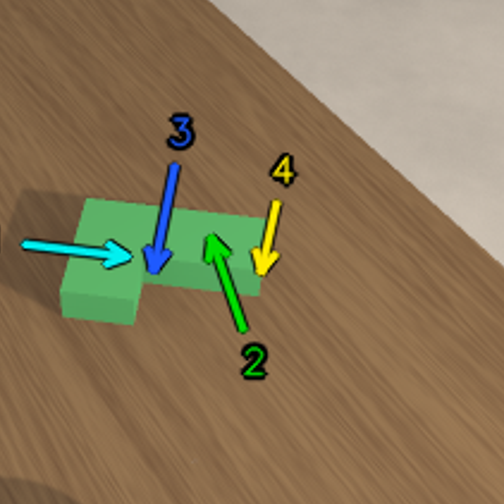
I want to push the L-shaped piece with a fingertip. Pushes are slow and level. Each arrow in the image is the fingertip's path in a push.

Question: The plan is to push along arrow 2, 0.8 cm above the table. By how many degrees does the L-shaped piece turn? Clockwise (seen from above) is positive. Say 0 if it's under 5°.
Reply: -43
